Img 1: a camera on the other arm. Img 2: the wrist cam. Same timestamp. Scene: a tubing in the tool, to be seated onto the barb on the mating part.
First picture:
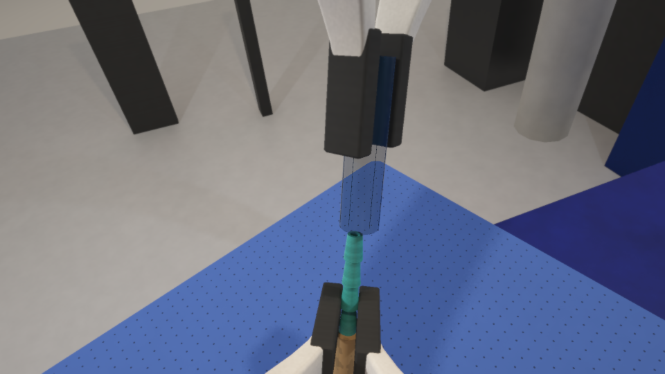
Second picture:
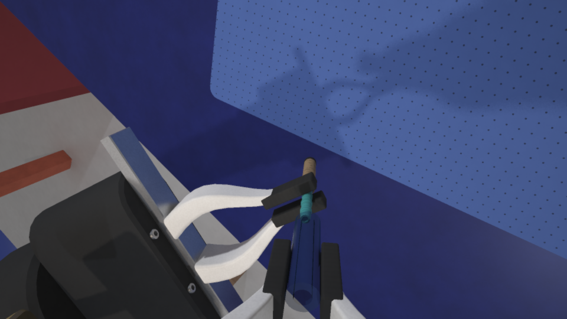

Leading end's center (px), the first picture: [358, 227]
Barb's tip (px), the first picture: [355, 234]
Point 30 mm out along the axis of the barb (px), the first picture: [364, 119]
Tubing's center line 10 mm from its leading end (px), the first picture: [361, 190]
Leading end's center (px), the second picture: [307, 222]
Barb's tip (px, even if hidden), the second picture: [305, 219]
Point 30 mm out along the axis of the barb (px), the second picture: [301, 264]
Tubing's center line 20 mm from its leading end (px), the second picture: [305, 251]
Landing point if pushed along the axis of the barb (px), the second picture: [308, 220]
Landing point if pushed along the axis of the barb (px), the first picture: [358, 233]

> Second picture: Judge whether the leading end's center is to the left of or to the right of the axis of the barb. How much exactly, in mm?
1.2 mm right

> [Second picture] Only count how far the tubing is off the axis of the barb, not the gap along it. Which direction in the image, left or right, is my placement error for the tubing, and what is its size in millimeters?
Right, 1.2 mm
